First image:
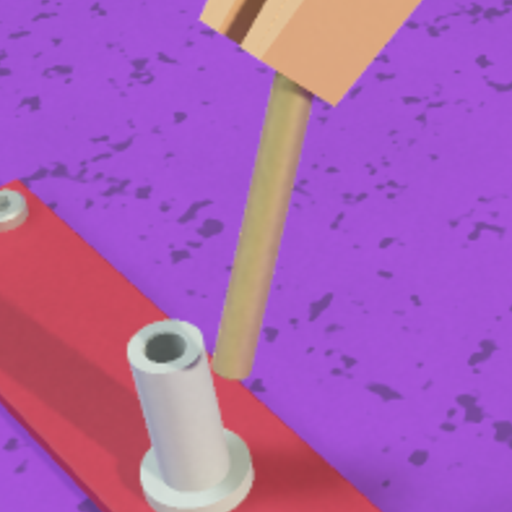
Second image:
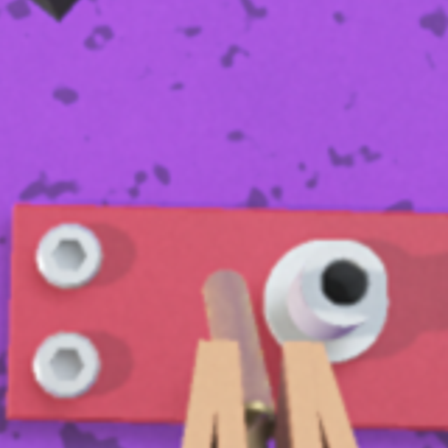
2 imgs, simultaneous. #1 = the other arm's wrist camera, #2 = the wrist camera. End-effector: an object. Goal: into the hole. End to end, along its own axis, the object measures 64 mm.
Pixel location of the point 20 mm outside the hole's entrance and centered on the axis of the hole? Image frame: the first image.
(123,180)
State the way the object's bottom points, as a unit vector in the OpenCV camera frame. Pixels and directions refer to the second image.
[0.01, -0.24, 0.97]
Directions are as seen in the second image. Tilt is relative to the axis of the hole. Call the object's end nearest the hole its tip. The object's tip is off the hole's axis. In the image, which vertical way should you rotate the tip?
Down
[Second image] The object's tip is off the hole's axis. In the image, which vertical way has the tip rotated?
Up
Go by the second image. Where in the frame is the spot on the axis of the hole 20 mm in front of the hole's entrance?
(369,257)
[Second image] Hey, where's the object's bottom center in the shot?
(224,288)
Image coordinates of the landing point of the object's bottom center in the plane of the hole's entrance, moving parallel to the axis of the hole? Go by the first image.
(235,397)
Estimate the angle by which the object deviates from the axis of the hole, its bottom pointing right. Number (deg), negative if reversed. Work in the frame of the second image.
-1
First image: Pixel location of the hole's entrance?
(165,346)
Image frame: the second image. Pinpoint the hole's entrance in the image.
(344,283)
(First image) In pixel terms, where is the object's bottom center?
(230,372)
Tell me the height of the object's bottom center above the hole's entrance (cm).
0.33
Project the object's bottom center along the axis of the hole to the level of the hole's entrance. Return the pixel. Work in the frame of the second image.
(223,292)
